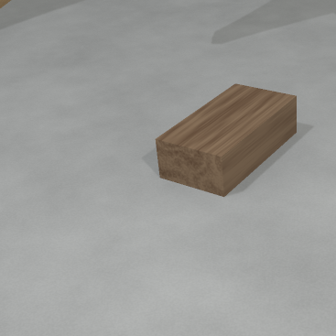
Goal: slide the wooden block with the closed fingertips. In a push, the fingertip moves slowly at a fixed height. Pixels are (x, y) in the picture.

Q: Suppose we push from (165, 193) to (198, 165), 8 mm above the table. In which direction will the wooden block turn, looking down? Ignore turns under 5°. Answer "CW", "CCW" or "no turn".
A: no turn
